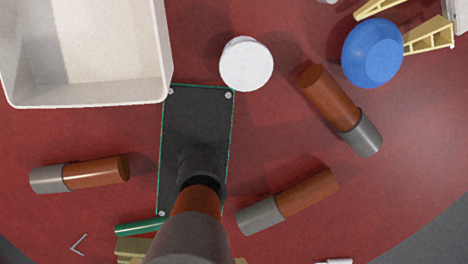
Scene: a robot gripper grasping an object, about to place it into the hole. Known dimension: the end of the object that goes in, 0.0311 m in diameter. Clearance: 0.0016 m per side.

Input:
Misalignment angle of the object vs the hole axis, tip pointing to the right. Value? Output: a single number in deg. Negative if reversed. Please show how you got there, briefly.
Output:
Tip at (198, 205)
50 mm back along its center line: (194, 228)
If it were straight, that would be at (198, 242)
The difference has a component of 3.4 px to the left
At about 1.79 px/mm, that's 3.4 / 1.79 = 1.9 mm
Its back end leans asin(1.9 / 50) = 2° that way, so its tip points to the right
Answer: 2
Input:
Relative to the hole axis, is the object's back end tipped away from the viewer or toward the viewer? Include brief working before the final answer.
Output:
If it were straight, the object would be seen about 27° from end-on
It's seen about 16° from end-on
Its back end leans 27 - 16 = 11° toward the viewer, so its tip points away from the viewer
Answer: Toward
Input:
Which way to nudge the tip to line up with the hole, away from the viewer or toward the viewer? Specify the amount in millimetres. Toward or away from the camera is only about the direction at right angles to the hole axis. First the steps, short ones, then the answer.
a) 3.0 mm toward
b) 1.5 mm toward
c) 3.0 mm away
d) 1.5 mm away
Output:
Tip at (198, 205), hole at (201, 194)
Gap along the axis ≈ 22.1 mm
Pushed straight in, it lands at (197, 192)
Its miss has a component of 1.7 px toward the viewer
Scale that way ≈ 1.12 px/mm
Offset = 1.7 / 1.12 = 1.5 mm
Answer: d
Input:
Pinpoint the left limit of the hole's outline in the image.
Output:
(178, 194)
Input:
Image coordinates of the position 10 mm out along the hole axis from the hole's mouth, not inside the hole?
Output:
(201, 199)
